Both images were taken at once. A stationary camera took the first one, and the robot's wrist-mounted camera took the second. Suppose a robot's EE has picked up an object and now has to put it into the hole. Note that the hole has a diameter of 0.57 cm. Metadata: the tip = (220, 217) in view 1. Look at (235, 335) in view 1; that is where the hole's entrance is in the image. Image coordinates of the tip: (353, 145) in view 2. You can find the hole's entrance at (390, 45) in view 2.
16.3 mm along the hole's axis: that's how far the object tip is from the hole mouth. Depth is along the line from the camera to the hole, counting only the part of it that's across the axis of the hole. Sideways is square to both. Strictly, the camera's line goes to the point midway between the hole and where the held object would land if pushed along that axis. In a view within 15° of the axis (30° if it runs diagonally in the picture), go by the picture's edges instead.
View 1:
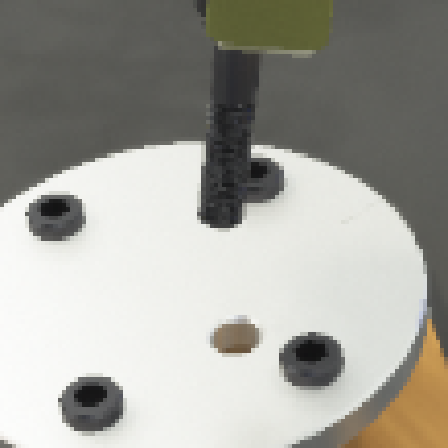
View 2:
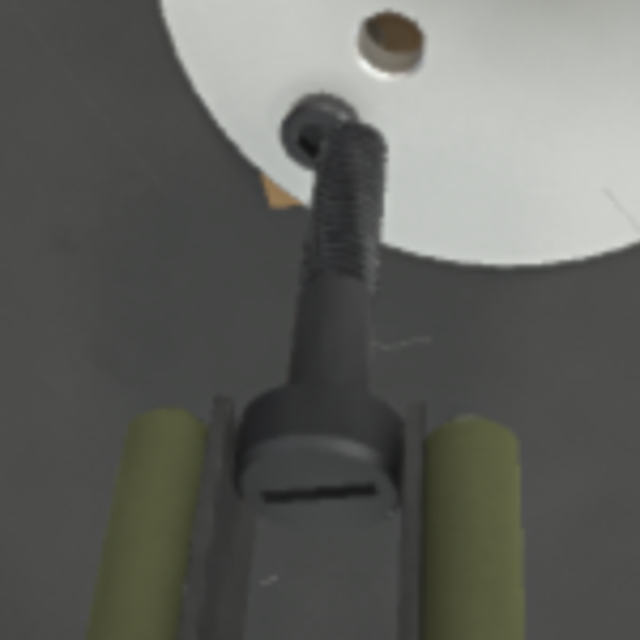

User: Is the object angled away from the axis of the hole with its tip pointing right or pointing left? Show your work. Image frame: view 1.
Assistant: Tip at (220, 217)
10 mm back along its center line: (229, 135)
If it were straight, that would be at (211, 141)
The difference has a component of 17.9 px right
At about 9.78 px/mm, that's 17.9 / 9.78 = 1.8 mm
Its tail end leans asin(1.8 / 10) = 10° that way, so its tip points left
So: left
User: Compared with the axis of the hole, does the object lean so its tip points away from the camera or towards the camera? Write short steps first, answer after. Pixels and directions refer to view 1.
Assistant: If it were straight, the object would be seen about 52° from end-on
It's seen about 57° from end-on
Its tail end leans 57 - 52 = 5° away from the camera, so its tip points towards the camera
So: towards
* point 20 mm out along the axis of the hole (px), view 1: (219, 189)
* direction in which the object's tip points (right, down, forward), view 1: [-0.12, 0.86, 0.49]
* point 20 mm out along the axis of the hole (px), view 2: (343, 175)
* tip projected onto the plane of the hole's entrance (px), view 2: (390, 43)
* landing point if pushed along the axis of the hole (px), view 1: (234, 335)
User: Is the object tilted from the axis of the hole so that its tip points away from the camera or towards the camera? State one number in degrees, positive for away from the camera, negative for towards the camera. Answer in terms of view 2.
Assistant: -8
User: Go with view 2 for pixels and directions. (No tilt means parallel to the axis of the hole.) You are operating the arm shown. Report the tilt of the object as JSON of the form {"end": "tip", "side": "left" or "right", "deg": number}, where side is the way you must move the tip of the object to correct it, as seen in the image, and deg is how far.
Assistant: {"end": "tip", "side": "right", "deg": 9}
